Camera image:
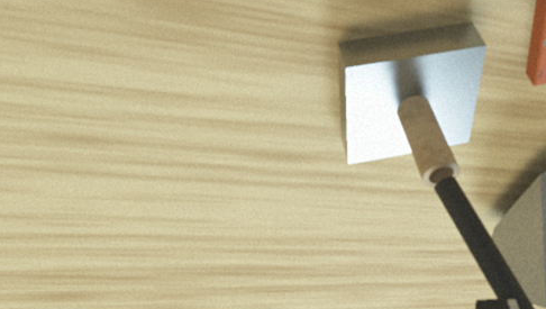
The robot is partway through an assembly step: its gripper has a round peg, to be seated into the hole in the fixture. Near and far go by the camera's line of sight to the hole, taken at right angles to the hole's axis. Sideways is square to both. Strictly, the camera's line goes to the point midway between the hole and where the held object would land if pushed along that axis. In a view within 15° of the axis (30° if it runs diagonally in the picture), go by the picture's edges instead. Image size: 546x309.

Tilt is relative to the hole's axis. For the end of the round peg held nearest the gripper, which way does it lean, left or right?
right

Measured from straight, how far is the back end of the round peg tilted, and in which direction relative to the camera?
13°, away from the camera
